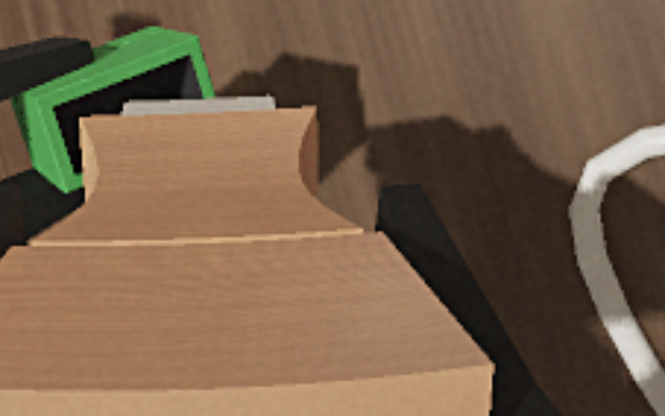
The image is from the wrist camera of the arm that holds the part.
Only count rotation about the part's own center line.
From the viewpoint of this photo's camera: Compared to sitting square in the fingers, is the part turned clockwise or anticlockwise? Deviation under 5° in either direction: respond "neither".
neither
